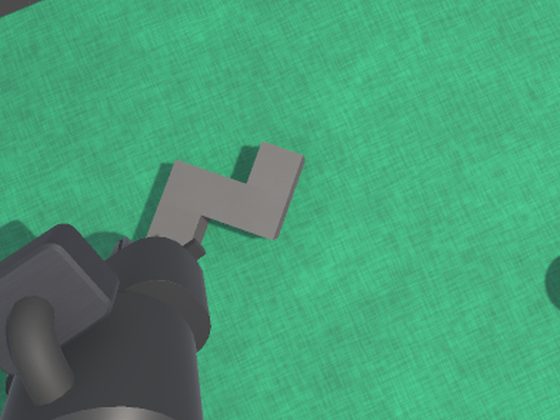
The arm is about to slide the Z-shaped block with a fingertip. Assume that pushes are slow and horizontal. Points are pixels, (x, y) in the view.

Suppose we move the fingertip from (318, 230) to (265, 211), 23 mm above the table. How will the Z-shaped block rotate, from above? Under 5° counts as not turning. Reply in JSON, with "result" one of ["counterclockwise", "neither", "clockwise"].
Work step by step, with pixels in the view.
In the view, it goes mostly left.
The center of mass is at (228, 200).
The push's line passes through the center of mass.
Pushing left, through the center of mass, slides it with almost no turn.
Answer: {"result": "neither"}
